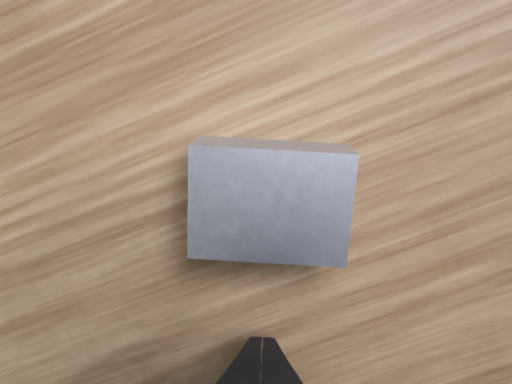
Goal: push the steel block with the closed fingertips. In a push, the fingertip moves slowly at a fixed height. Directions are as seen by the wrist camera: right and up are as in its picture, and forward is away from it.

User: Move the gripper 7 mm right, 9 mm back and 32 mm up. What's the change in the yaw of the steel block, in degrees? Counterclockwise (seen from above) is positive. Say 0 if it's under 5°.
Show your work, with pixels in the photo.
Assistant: The push goes from (262, 344) to (289, 236).
In the photo, it goes mostly up.
The center of mass is at (269, 199).
The push's line passes right of the center of mass.
Pushing up, right of the center of mass, turns it counterclockwise.
Answer: 9
